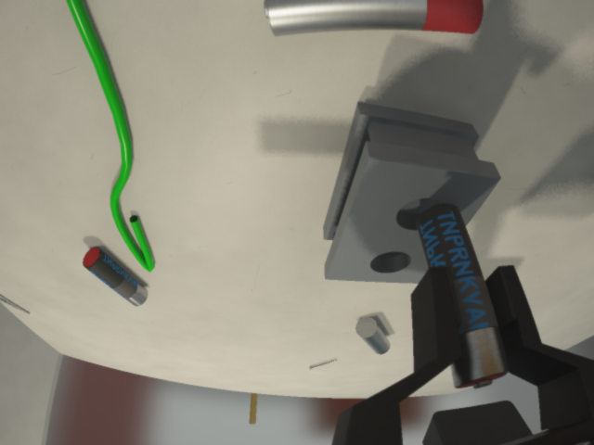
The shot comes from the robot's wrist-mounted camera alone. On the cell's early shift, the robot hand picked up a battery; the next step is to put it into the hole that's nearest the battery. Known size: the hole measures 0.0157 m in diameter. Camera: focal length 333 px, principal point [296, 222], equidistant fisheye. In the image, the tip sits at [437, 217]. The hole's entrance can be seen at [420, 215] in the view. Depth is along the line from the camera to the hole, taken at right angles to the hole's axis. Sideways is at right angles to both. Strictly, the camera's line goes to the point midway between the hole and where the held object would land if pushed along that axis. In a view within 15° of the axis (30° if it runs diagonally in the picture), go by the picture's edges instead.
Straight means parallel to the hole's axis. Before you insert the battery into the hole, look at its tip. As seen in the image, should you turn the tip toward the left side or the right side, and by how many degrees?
The right side, 2 degrees
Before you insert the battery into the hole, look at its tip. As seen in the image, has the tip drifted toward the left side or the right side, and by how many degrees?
The left side, 2 degrees
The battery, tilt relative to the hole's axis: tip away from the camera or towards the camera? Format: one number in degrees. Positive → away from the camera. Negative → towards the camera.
-2
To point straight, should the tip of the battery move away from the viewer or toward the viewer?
away
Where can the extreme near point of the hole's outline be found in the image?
[415, 199]
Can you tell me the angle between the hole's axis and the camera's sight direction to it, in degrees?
54°
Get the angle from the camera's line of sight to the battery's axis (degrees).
57°
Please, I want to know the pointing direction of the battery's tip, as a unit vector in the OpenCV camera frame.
[-0.03, -0.80, 0.60]
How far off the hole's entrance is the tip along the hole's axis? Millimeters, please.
2 mm
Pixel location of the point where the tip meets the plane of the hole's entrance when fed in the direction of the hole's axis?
[436, 213]
